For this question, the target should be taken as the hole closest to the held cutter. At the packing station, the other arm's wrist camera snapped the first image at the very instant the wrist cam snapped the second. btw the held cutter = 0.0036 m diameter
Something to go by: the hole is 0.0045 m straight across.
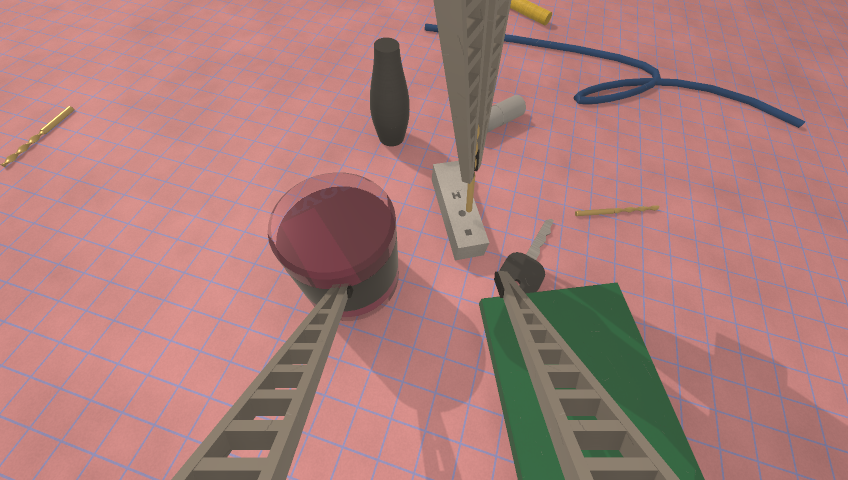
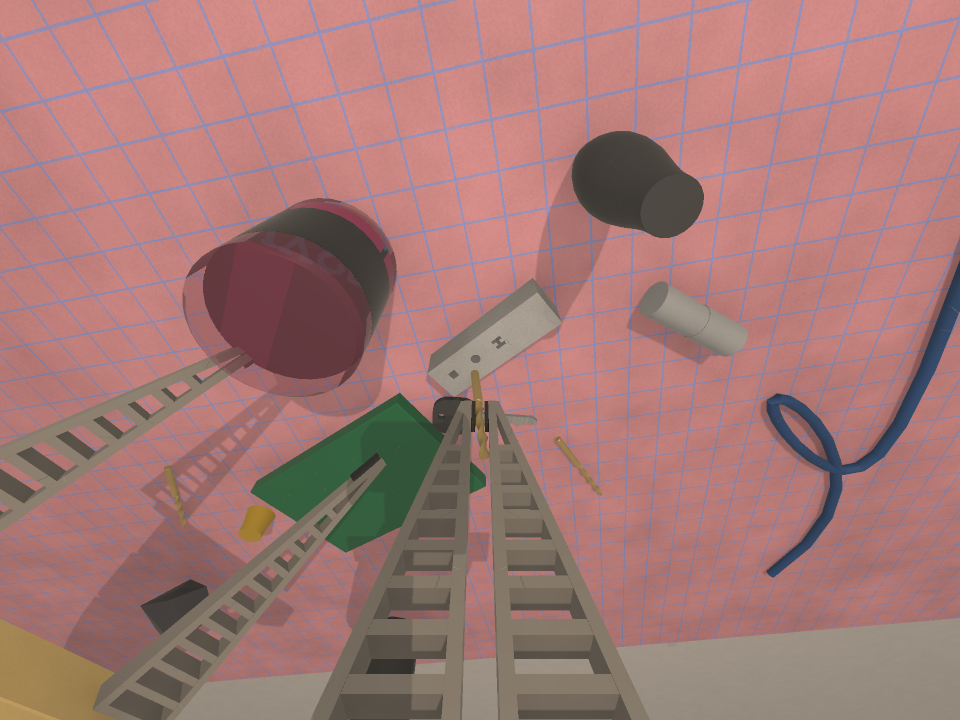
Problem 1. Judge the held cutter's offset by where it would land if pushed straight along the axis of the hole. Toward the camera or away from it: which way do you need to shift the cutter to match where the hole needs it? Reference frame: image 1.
Away
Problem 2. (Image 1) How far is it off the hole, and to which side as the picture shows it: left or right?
3.3 mm to the right
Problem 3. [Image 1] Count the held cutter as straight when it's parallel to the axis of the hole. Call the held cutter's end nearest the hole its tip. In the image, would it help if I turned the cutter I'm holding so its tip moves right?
No
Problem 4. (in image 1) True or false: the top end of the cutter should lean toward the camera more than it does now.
True
